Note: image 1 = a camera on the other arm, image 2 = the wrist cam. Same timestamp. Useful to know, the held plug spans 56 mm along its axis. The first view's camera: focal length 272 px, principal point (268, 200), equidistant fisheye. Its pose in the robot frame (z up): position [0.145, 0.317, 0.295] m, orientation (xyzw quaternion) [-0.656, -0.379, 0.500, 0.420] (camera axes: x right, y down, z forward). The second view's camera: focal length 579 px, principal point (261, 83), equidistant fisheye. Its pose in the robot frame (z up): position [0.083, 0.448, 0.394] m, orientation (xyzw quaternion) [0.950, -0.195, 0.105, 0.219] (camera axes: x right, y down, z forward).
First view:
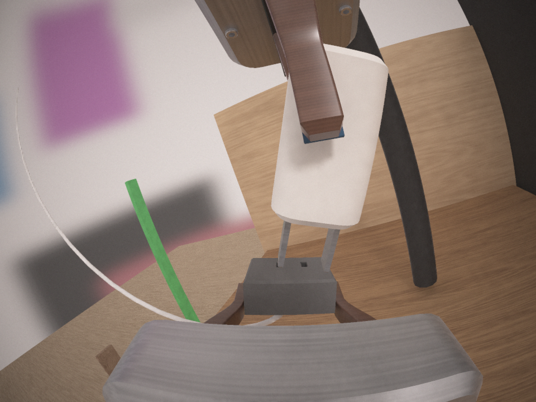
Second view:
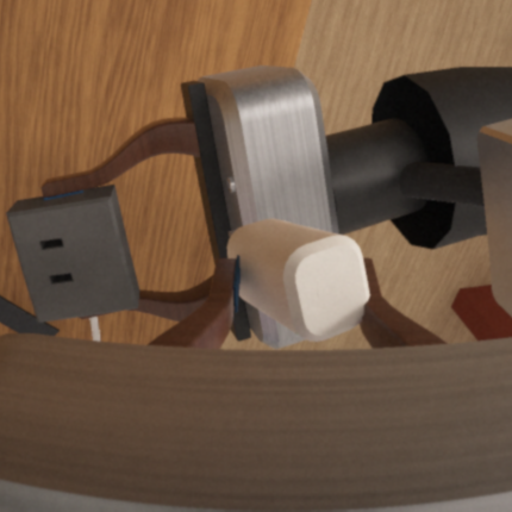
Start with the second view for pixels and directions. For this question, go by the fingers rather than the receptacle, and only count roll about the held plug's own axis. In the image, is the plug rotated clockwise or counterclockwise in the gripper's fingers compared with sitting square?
counterclockwise

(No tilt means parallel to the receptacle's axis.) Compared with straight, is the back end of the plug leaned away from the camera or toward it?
Toward the camera

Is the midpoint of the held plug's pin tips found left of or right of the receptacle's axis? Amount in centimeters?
right, 5.82 cm
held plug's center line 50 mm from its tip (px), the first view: (336, 77)
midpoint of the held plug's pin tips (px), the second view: (242, 251)

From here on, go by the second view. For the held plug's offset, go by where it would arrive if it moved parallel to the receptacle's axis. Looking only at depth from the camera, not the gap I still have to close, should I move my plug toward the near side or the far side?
Toward the far side.
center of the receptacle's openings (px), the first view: (291, 264)
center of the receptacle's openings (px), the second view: (56, 261)
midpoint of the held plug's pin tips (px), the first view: (302, 264)
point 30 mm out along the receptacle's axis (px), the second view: (38, 300)

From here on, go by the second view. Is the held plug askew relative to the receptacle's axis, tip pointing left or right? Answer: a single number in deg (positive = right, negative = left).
-11

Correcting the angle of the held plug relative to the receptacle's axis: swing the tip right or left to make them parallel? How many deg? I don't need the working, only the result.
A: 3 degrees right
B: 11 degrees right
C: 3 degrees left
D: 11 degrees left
B
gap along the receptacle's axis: 2.01 cm
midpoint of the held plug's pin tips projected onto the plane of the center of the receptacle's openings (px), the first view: (301, 325)
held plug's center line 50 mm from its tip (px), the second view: (320, 285)
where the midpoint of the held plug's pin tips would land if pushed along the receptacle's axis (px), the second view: (234, 229)
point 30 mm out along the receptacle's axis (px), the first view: (291, 206)
